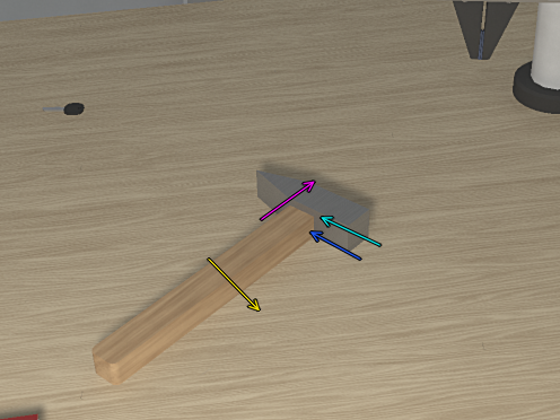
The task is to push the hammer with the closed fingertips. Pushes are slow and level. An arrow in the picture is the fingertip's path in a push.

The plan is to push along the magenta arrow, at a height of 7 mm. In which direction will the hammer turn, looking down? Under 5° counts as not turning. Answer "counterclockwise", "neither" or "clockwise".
clockwise
